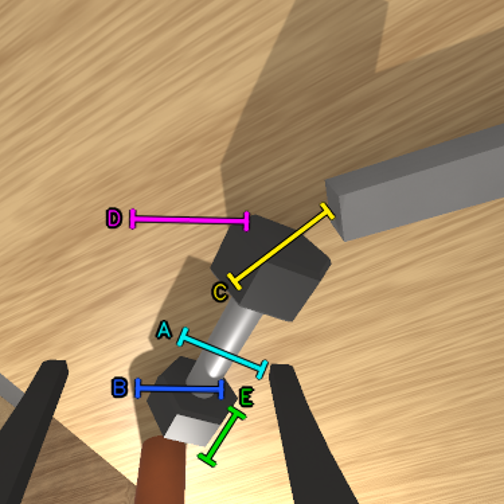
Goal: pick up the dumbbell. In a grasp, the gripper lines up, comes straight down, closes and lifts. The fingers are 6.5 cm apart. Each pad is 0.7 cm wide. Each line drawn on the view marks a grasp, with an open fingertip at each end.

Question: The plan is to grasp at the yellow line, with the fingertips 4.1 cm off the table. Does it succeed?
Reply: No.
